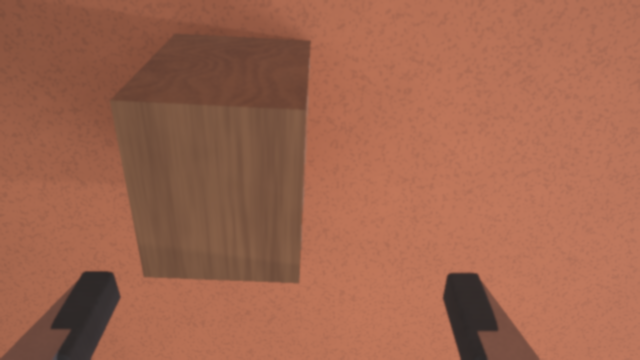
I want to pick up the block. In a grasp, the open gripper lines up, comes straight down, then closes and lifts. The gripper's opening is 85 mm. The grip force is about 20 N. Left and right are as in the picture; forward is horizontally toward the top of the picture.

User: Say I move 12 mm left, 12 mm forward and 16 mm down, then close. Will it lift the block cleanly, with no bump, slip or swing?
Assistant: Yes

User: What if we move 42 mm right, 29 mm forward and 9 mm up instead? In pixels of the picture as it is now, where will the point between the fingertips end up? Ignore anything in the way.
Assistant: [470, 217]

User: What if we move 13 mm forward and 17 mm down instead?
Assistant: [283, 206]
